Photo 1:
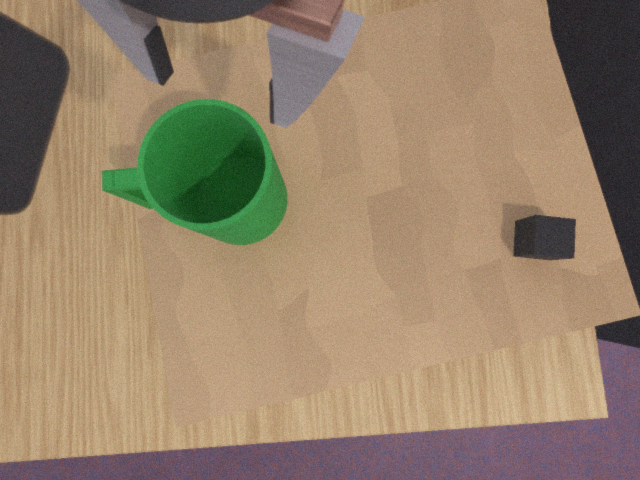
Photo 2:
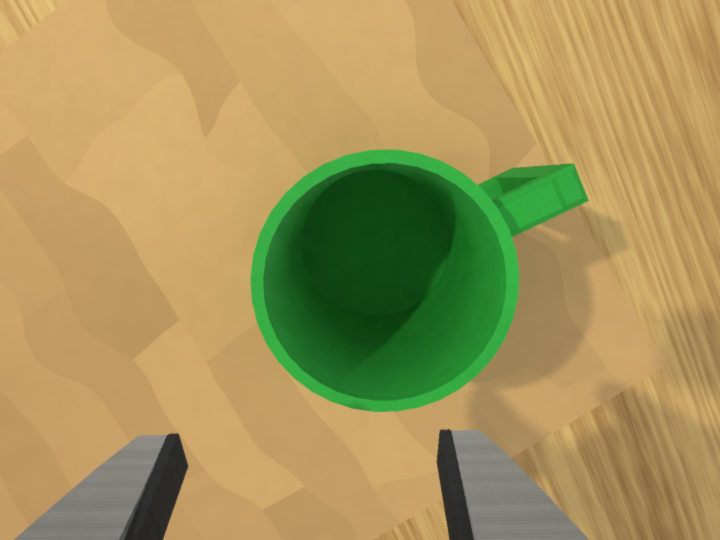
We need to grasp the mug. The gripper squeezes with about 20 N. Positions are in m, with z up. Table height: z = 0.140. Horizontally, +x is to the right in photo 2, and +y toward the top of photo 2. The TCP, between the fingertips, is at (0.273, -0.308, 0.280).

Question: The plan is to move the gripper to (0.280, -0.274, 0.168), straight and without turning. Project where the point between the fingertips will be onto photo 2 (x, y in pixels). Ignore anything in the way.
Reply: (353, 215)

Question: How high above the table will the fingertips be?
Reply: 0.028 m

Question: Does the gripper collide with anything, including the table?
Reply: Yes.

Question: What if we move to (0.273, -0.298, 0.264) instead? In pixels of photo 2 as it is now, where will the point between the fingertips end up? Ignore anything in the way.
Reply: (317, 359)

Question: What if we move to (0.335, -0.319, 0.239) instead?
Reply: (555, 401)

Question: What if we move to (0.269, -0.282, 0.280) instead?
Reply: (283, 308)

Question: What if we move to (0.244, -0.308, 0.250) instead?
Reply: (204, 381)

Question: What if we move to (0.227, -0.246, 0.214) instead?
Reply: (174, 132)

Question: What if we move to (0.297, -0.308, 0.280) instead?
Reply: (440, 446)

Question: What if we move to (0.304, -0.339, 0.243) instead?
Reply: (438, 478)

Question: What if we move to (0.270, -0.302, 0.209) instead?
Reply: (323, 312)
